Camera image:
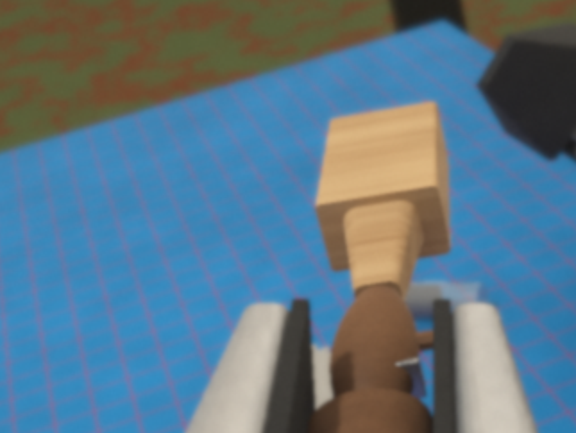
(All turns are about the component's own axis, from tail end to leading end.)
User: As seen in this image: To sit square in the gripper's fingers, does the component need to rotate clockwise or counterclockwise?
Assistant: Clockwise
